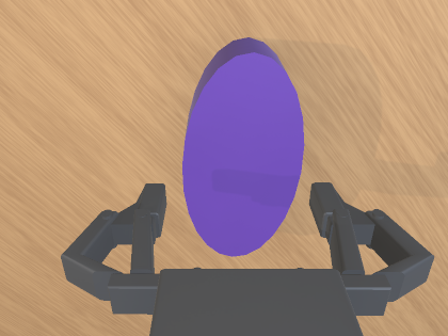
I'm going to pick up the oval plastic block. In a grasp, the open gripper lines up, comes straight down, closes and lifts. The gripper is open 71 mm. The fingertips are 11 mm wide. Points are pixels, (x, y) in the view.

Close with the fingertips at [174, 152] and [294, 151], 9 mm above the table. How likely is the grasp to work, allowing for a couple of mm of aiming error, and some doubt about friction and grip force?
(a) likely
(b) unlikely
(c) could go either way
c
